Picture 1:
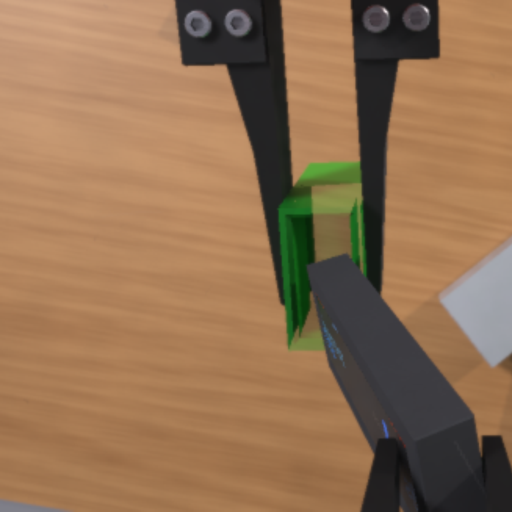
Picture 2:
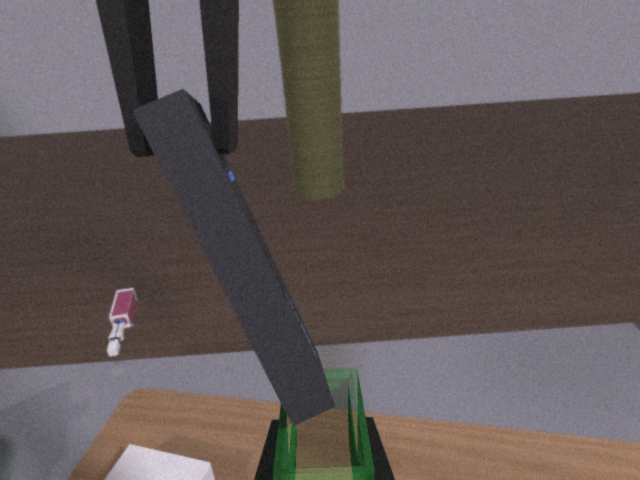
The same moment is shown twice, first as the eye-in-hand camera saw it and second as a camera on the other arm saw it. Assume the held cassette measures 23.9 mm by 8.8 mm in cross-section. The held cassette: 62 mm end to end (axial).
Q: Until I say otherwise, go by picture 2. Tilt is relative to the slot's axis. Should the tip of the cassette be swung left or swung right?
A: It should be swung left.
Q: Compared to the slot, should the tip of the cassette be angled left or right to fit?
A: Left.
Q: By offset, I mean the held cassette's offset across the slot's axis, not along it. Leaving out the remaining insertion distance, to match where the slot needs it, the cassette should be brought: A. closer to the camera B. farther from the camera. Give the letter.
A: A
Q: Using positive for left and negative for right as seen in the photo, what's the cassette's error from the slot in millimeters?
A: +3 mm
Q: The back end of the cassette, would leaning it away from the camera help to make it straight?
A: No
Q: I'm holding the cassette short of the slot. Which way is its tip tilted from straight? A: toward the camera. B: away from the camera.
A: A
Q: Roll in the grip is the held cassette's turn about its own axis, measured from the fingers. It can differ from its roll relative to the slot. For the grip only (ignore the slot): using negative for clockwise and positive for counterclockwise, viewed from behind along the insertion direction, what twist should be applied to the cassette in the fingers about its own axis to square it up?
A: -8°
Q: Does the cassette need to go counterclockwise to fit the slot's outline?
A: No
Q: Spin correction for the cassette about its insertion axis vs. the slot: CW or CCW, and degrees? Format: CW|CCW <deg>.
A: CW 8
